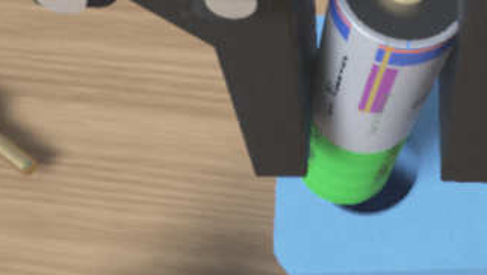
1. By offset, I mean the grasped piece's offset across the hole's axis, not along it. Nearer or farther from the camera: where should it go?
farther

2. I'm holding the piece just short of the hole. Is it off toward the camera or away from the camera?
It's off toward the camera.

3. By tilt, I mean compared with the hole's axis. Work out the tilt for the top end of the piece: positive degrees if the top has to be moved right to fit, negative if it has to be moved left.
-15°

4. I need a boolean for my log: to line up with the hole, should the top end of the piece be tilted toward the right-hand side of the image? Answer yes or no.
no

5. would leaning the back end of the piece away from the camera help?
yes

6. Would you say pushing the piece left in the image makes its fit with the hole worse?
Yes

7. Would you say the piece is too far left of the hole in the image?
Yes

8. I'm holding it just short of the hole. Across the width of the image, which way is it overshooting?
To the left.
